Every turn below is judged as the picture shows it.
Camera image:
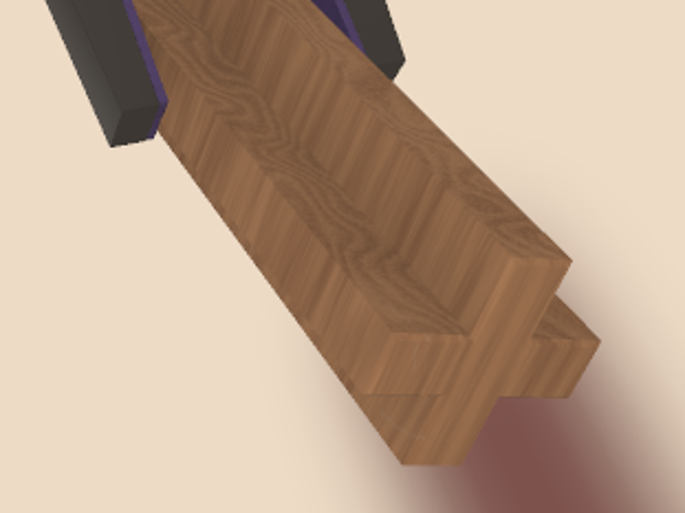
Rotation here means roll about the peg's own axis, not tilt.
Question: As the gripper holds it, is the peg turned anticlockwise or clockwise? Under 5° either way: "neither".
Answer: clockwise
